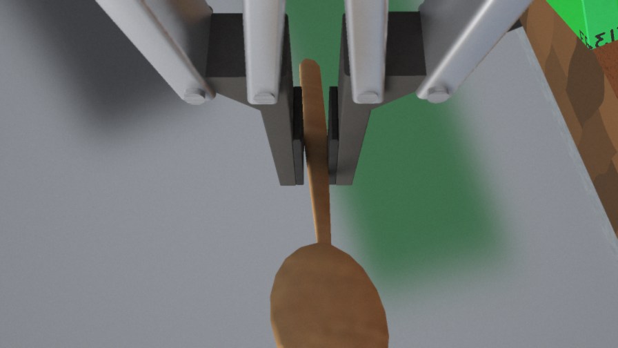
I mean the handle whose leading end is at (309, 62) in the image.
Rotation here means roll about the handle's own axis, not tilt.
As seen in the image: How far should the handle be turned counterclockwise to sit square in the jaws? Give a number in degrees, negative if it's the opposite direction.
16
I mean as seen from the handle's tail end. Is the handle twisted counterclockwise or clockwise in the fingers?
Clockwise
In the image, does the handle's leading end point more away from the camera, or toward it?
Away
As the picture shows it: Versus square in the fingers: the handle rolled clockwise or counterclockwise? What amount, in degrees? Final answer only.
16° clockwise
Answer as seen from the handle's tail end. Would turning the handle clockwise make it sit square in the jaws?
No
